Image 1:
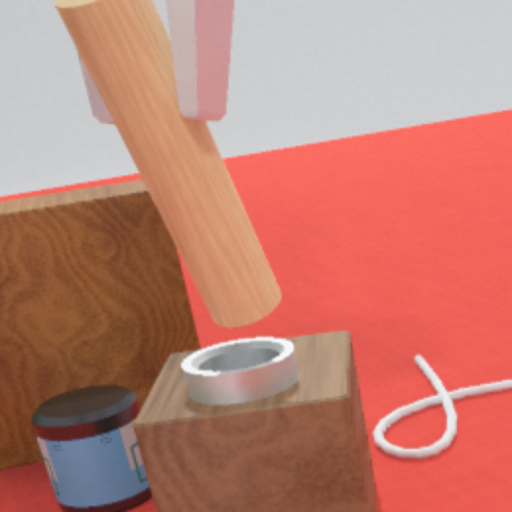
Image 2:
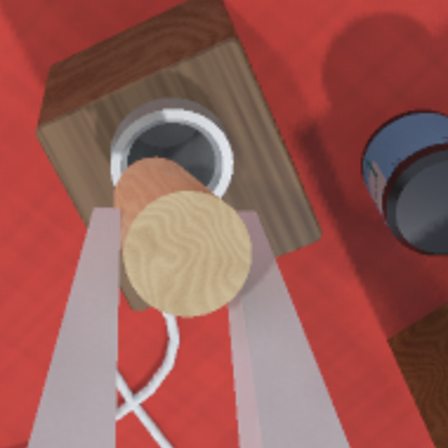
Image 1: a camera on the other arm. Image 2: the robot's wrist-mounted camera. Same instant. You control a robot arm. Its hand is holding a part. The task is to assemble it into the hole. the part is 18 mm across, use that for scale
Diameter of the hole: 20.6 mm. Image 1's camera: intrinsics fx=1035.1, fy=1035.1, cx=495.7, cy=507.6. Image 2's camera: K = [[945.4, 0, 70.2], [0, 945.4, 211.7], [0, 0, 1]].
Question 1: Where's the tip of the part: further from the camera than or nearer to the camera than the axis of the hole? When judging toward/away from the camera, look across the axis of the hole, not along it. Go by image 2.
Further

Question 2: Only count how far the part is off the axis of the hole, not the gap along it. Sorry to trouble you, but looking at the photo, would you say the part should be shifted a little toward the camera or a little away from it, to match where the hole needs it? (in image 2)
toward

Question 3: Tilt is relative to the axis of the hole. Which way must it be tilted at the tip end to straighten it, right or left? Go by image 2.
right

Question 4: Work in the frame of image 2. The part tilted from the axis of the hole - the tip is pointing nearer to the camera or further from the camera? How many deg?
Further, 19°
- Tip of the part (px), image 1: x=246, y=305
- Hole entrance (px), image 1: x=238, y=355
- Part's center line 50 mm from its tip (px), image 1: x=156, y=113
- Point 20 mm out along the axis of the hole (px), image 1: x=220, y=277
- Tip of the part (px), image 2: x=154, y=197
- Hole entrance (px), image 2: x=171, y=166
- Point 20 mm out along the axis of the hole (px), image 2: x=176, y=204
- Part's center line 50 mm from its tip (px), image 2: x=172, y=229
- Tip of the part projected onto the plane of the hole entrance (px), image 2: x=152, y=175
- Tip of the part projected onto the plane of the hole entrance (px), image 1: x=257, y=352

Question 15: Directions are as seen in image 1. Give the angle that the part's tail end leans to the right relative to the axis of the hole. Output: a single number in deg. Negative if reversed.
-12

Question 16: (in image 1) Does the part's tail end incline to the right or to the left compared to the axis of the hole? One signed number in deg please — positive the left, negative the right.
12
